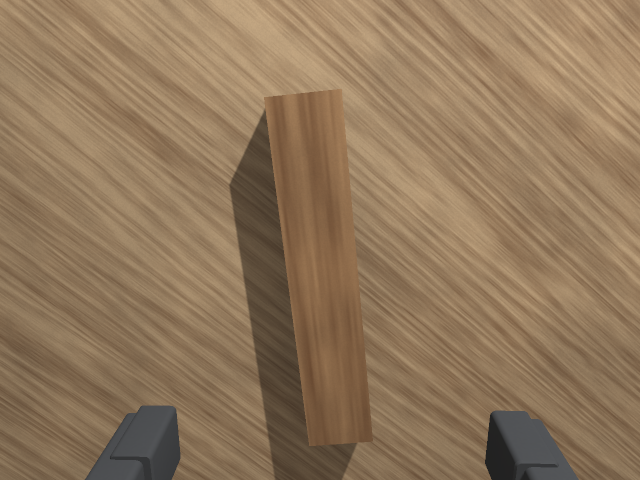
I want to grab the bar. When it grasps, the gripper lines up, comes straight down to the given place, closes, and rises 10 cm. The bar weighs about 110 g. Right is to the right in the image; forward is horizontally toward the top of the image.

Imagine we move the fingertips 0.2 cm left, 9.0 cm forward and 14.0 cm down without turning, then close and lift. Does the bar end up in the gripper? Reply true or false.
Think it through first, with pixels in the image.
Open fingertips: (242, 101) and (417, 101)
Their height above the table: 0.8 cm
Way in: clear.
The fingers overlap it by 1.8 cm from their tips.
Width at the pads: 3.6 cm
Once gripped, the pads press on it head-on.
Weight: about 110 g
Center of mass: (324, 277), 9.3 cm horizontally from the middle of where it's gripped
The pads can hold that.
Answer: true

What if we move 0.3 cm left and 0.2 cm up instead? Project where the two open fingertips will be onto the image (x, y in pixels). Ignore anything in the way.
(167, 438) and (480, 443)
